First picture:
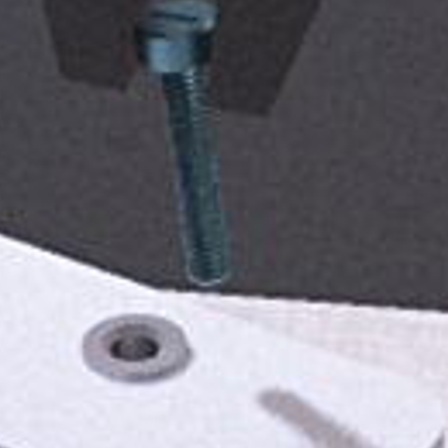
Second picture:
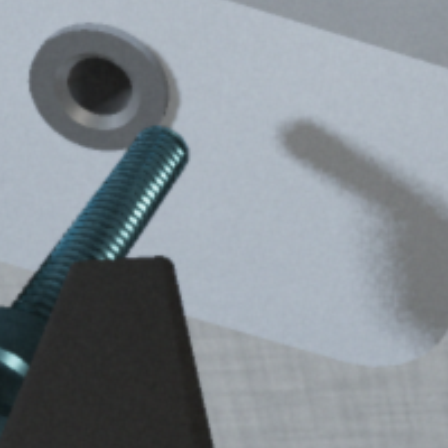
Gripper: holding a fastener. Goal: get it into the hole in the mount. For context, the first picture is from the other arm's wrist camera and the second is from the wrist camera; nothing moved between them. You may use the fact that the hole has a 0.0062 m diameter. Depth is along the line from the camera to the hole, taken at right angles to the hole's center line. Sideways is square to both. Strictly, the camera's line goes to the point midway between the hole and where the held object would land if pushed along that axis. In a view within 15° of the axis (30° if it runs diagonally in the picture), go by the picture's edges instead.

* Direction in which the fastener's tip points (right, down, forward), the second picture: [0.19, -0.50, 0.84]
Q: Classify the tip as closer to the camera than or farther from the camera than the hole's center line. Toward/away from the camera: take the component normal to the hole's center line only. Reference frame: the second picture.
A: Closer
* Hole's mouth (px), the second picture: [96, 91]
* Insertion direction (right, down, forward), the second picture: [0.08, -0.50, 0.86]
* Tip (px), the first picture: [209, 273]
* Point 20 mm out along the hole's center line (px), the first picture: [130, 198]
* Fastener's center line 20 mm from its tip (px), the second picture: [66, 287]
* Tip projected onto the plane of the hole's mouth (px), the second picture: [193, 88]
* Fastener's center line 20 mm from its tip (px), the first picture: [189, 121]
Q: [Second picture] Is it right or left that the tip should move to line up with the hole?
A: Left
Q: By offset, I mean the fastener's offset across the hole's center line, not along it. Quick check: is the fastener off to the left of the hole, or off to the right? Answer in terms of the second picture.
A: It's off to the right.
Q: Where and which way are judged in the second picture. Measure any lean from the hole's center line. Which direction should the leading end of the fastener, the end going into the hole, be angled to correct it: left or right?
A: left
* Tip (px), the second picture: [163, 148]
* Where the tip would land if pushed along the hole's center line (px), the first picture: [210, 350]
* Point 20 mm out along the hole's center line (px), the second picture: [23, 210]
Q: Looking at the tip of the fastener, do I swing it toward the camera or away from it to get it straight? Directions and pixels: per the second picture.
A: Away
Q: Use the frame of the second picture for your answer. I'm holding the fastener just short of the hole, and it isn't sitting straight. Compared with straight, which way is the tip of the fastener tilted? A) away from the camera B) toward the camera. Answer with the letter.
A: B
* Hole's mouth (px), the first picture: [134, 342]
